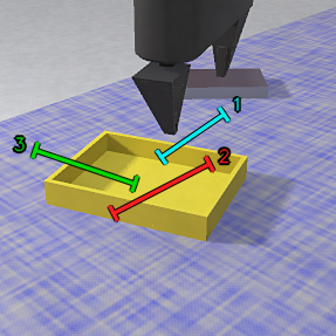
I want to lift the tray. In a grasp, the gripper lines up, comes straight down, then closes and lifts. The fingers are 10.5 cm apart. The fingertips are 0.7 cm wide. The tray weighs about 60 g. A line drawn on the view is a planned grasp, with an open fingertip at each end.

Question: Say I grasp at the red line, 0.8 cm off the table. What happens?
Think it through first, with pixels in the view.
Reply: Open fingertips: (113, 213) and (209, 163)
Way in: a finger hits the tray at (209, 150).
Answer: A finger hits the tray on the way in.
